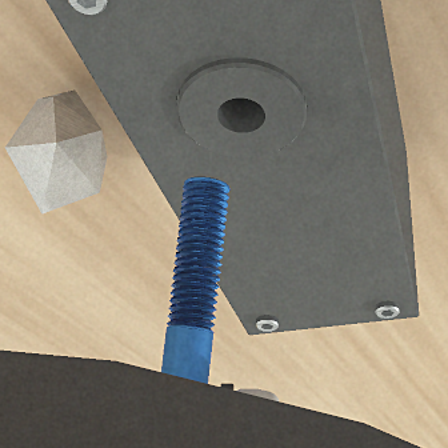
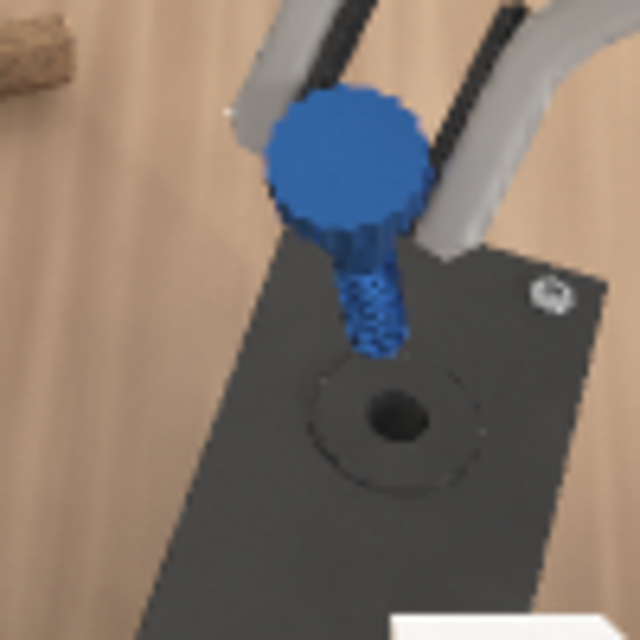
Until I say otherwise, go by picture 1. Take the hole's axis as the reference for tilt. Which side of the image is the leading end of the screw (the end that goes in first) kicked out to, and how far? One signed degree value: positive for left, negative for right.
-3°

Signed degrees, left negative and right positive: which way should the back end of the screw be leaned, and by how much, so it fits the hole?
+3°

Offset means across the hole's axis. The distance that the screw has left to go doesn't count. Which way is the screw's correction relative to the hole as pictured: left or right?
Right

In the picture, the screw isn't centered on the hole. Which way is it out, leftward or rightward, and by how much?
Leftward, 3.8 mm

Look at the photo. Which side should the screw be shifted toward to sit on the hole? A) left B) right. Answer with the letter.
B

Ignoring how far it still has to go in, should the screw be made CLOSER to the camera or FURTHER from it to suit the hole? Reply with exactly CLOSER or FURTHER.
CLOSER

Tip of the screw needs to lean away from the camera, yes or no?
Yes

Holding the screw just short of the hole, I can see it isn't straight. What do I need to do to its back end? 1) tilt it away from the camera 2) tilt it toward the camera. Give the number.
2
